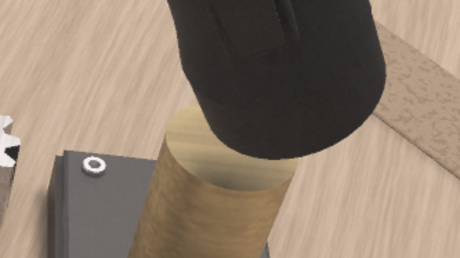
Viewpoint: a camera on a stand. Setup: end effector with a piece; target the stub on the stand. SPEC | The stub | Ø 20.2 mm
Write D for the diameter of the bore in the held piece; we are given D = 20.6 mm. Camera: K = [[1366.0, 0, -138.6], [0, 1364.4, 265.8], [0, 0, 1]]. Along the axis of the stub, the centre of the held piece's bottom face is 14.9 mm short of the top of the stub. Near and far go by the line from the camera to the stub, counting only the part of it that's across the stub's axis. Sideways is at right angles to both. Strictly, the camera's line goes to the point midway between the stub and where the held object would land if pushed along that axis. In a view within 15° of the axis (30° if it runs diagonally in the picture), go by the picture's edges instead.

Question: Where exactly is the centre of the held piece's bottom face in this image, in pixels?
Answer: [292, 87]
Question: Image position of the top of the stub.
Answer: [232, 144]
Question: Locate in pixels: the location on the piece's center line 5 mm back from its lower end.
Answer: [284, 66]
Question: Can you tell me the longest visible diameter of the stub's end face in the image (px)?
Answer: 135
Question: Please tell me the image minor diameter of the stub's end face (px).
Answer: 85
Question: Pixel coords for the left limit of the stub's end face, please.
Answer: [168, 124]
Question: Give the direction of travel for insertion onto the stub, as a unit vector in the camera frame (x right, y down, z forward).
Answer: [-0.06, 0.67, 0.74]
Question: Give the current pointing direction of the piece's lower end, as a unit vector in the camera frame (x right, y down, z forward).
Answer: [0.45, 0.51, 0.73]
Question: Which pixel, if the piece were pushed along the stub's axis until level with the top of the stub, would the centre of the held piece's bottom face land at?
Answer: [263, 163]
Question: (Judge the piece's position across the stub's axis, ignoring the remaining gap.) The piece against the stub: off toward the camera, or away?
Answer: toward the camera
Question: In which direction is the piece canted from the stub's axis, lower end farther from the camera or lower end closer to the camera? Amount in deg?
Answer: 20 degrees farther
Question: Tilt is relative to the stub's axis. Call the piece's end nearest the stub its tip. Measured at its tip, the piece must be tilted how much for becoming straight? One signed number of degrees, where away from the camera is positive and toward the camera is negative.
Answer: -20°
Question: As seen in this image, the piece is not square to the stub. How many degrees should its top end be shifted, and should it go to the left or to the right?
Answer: 24 degrees, to the right
